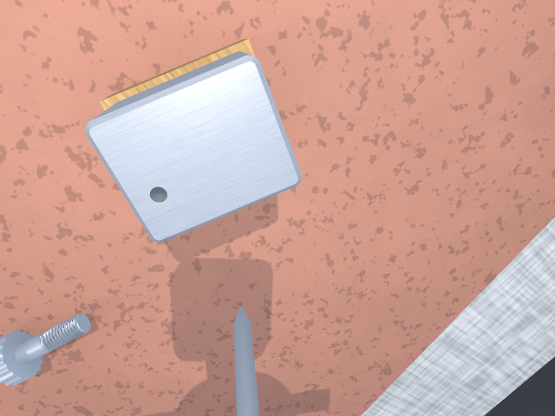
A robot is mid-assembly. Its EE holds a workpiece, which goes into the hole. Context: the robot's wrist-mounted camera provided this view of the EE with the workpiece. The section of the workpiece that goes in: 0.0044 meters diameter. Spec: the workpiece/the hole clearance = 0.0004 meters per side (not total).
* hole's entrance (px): [158, 194]
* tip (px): [241, 307]
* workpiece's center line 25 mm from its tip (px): [246, 387]
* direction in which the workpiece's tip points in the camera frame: [-0.13, -0.42, 0.90]
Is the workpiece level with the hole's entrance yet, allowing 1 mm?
no
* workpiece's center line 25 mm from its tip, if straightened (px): [250, 385]
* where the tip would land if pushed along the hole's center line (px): [234, 251]
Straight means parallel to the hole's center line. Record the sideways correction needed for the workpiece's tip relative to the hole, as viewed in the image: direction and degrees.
Left, 2°
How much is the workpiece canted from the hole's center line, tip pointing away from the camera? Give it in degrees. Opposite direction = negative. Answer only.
-1
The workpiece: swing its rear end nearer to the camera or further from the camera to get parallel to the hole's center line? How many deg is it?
nearer, 1 deg
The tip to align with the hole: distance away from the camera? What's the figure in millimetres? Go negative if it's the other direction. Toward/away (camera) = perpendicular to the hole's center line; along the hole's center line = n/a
-19.0
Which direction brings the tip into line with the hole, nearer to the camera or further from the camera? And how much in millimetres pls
nearer, 19.0 mm
